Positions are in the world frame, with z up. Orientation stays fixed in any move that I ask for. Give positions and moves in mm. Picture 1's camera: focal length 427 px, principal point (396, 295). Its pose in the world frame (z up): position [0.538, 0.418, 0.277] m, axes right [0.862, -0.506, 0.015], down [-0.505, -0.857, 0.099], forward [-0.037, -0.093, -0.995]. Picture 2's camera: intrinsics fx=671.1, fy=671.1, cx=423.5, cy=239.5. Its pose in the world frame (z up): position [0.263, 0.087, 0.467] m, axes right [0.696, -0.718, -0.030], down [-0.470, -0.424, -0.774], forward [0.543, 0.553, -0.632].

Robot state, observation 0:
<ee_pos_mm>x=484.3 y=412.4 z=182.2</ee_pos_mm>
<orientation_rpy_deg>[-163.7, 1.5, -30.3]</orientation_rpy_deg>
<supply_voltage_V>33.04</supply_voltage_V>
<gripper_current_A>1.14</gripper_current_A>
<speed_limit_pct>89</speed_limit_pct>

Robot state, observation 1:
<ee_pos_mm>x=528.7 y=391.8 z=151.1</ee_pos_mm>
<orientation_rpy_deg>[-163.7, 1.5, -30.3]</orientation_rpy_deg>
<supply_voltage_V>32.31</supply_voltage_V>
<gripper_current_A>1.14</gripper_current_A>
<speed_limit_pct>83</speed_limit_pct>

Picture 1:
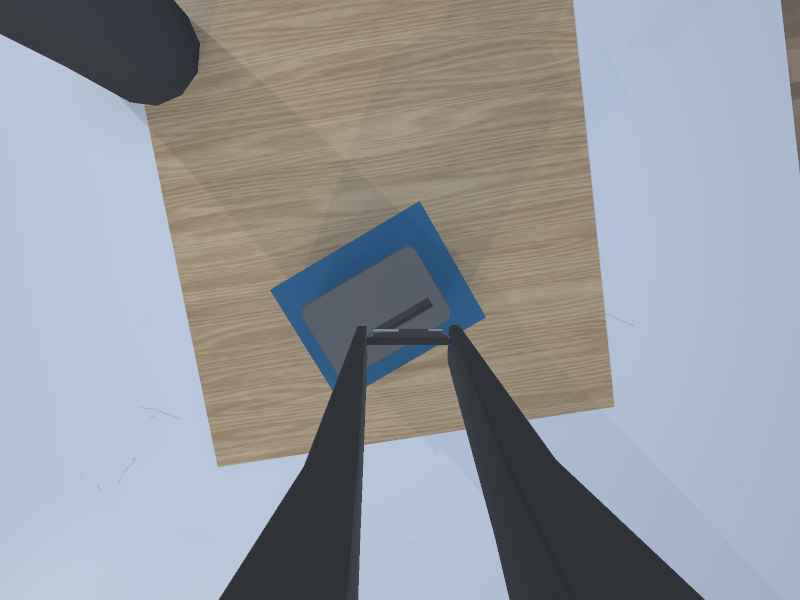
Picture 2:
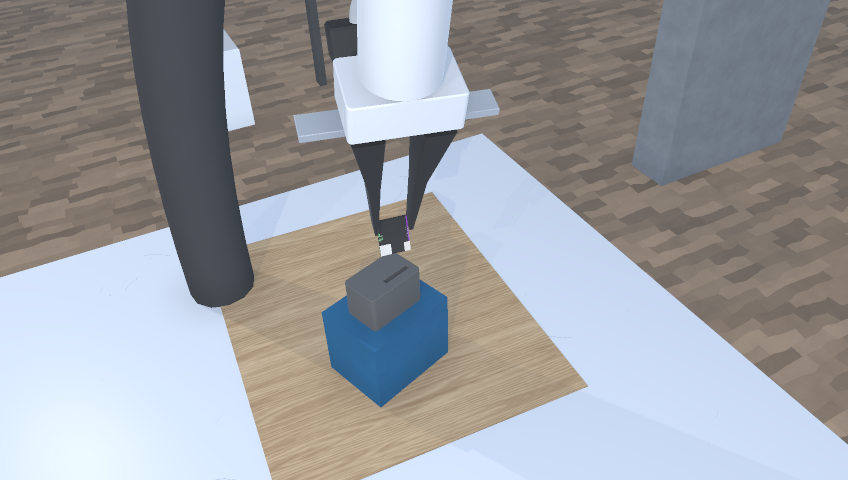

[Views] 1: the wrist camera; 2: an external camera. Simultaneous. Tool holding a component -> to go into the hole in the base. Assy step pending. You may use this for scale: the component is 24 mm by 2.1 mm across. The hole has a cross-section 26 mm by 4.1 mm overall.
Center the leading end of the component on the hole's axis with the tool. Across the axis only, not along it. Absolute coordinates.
x=528.8 y=393.5 z=151.1
